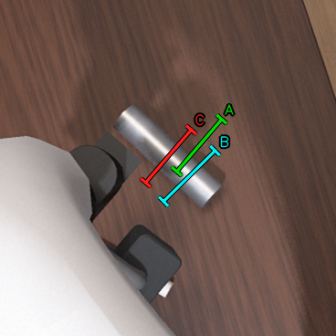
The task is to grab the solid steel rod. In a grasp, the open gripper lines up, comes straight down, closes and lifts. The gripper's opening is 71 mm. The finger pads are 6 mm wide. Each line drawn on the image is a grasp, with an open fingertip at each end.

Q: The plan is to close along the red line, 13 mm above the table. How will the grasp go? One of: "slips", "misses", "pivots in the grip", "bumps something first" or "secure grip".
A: secure grip
